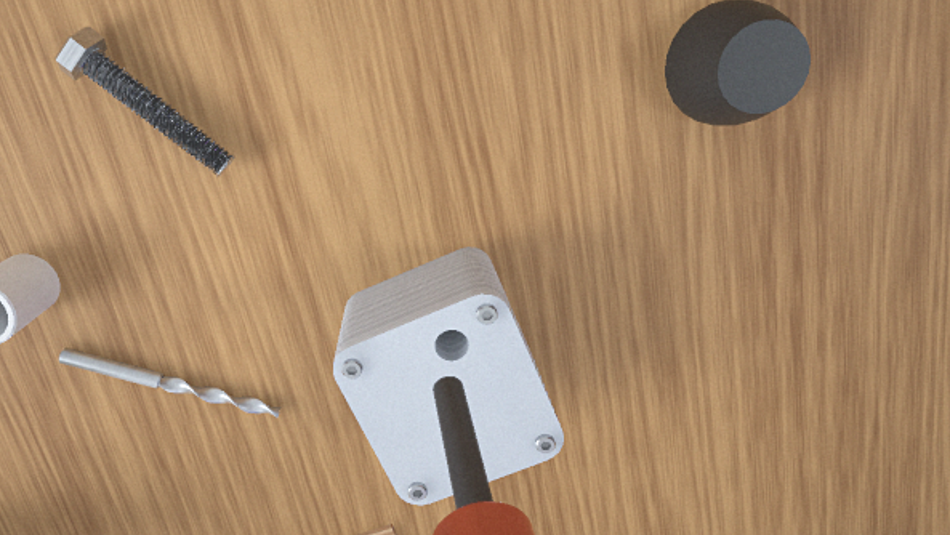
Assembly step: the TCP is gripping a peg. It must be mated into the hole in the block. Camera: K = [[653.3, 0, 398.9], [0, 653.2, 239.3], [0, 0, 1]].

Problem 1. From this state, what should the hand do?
Tilt the peg's back end 4° left and 10° closer to the camera, pivoting on its tip. Shift the peg 2.2 mm right and 1.2 mm farther from the camera. Then push it straight in.
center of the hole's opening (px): [451, 345]
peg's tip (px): [447, 387]
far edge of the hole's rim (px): [453, 360]
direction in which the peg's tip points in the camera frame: [-0.08, -0.45, 0.89]
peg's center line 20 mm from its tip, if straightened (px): [454, 442]
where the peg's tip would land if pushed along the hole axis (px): [442, 342]
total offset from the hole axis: 2.5 mm
